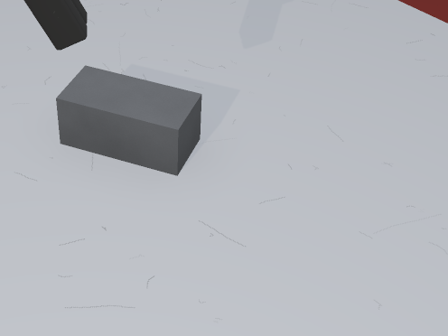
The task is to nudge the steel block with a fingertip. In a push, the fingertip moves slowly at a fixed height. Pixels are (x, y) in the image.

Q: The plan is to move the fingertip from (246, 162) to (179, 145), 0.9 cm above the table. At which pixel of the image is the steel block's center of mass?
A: (130, 119)

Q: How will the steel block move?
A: It slides along with almost no turn.
